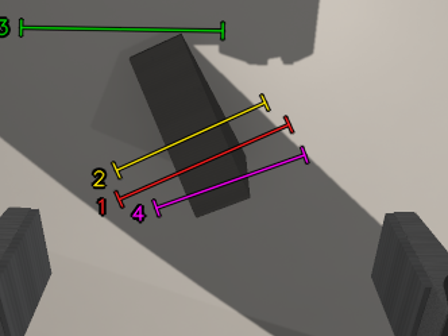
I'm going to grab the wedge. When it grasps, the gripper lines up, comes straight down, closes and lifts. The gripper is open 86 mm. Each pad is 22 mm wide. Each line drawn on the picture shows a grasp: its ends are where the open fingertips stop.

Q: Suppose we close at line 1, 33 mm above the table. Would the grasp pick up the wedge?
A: No.
